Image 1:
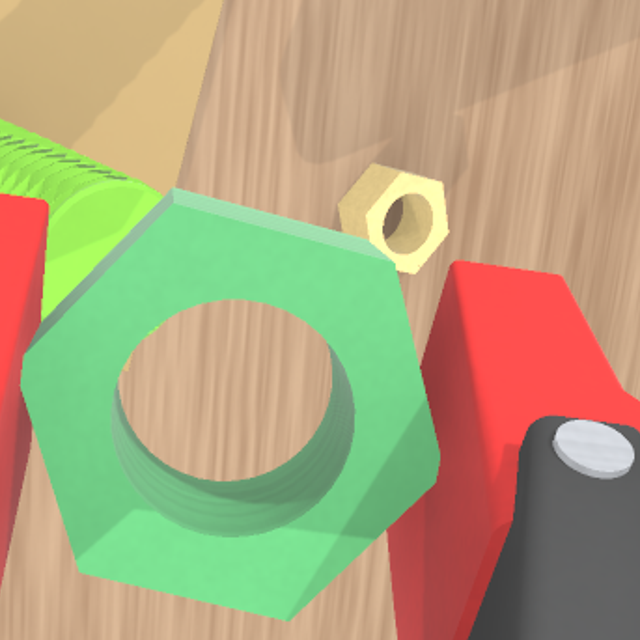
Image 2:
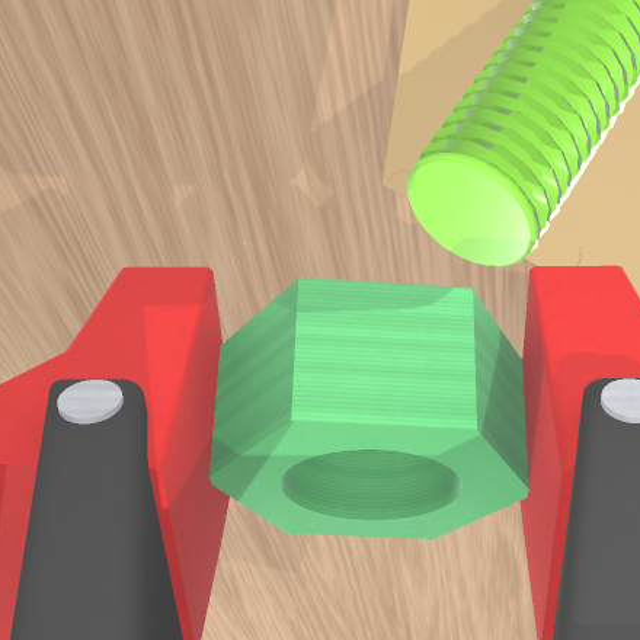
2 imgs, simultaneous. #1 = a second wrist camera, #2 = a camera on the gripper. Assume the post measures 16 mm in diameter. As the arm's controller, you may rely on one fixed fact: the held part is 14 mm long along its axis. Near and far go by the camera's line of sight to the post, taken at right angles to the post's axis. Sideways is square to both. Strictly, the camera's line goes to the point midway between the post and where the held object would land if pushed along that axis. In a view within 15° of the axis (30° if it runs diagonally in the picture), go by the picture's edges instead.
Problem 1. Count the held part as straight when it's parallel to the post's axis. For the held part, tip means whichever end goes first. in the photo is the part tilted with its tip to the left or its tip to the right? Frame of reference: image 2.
left

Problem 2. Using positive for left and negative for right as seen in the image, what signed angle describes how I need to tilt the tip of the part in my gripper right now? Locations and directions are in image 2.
-28.6°

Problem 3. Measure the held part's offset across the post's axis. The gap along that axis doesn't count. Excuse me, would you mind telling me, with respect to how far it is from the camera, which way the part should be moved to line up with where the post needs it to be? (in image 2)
Farther from the camera

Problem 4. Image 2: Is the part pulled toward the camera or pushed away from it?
pulled
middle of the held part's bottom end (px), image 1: (225, 378)
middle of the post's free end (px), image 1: (115, 268)
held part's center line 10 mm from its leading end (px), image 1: (231, 408)
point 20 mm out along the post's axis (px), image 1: (230, 334)
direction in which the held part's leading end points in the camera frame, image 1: [-0.06, -0.25, 0.97]
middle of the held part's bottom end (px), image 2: (373, 355)
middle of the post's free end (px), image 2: (468, 215)
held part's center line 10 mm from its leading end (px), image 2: (371, 450)
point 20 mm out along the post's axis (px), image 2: (374, 352)
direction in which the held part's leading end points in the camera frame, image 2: [0.01, -0.90, 0.43]
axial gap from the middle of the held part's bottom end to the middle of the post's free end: 22.0 mm
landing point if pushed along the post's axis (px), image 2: (478, 200)
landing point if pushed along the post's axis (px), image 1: (100, 300)

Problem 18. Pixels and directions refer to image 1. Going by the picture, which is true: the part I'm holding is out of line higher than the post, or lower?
lower

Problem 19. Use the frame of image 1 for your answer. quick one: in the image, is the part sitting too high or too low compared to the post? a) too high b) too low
b
